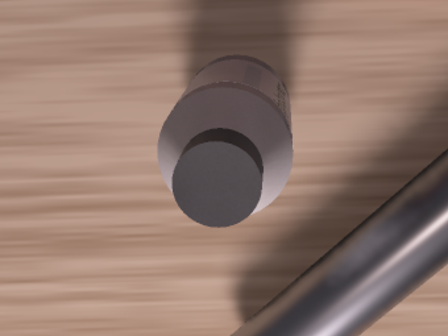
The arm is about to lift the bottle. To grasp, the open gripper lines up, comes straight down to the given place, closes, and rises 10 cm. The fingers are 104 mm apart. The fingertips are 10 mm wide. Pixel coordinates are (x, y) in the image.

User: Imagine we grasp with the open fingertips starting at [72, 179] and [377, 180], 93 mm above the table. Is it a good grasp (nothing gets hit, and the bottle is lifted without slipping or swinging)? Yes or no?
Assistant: Yes
